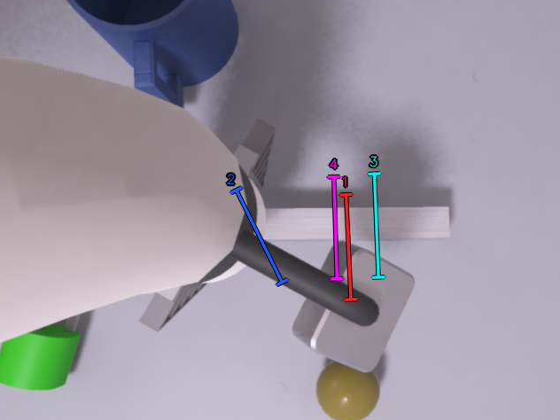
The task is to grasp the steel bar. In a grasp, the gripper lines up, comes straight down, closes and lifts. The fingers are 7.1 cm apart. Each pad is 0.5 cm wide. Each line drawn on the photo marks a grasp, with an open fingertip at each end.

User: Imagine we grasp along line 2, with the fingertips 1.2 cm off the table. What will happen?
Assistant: It swings in the fingers, since they grip too far from its center of mass.
